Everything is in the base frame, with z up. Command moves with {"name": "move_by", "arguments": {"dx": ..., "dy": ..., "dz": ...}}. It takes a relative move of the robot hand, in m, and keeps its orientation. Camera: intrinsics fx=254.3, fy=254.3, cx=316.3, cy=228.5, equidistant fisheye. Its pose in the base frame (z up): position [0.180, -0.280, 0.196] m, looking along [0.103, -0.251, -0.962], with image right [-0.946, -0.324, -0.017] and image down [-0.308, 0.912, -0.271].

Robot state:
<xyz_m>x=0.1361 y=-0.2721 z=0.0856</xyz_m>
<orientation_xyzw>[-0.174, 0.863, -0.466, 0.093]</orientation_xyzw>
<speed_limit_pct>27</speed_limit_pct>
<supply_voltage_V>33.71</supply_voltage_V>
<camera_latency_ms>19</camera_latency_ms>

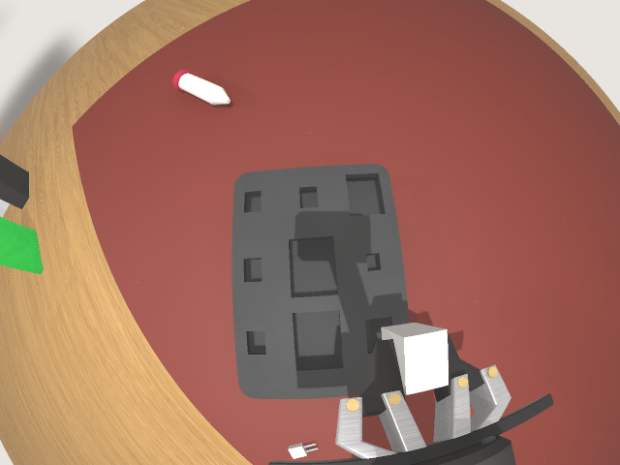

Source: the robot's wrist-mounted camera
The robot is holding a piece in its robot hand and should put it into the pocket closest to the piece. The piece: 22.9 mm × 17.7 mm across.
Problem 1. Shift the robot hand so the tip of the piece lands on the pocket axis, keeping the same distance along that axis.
{"name": "move_by", "arguments": {"dx": -0.0001, "dy": 0.0000, "dz": 0.0000}}

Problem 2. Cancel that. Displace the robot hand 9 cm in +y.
{"name": "move_by", "arguments": {"dx": 0.0000, "dy": 0.0900, "dz": 0.0000}}

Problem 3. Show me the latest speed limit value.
27%
